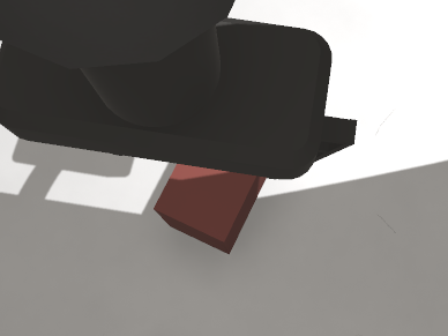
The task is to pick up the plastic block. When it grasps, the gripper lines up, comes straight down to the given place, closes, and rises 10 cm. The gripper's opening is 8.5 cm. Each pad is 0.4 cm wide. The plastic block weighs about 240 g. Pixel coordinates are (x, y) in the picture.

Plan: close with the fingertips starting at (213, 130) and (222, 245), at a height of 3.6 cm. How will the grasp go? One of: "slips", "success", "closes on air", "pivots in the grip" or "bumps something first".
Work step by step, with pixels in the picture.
Way in: a finger hits the plastic block at (216, 238).
Answer: bumps something first
